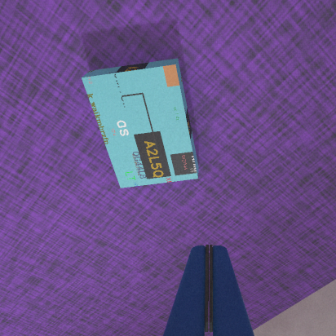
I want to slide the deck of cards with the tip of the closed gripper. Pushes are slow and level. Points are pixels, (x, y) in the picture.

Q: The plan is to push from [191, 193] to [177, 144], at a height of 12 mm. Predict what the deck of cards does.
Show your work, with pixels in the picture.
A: In the picture, it goes mostly up.
The center of mass is at [147, 127].
The push's line passes right of the center of mass.
Pushing up, right of the center of mass, turns it counterclockwise.
Answer: It slides, and turns counterclockwise by about 15° (seen from above).
